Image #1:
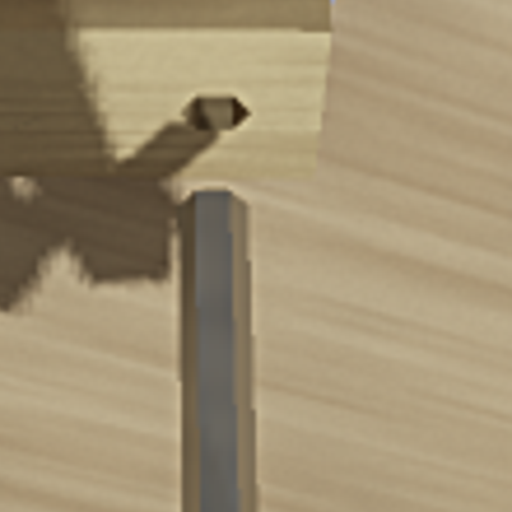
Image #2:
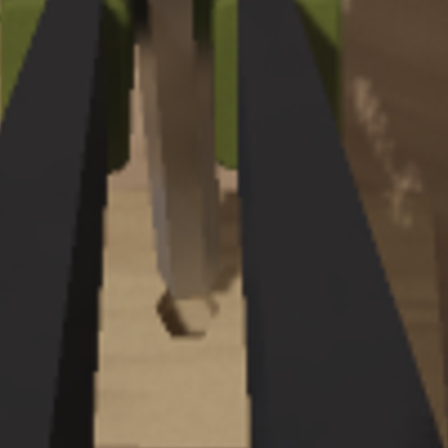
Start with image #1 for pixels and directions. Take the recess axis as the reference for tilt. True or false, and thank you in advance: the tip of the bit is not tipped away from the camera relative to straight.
True

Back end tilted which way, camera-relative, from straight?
Away from the camera.

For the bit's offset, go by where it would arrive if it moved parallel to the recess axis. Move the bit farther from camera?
No
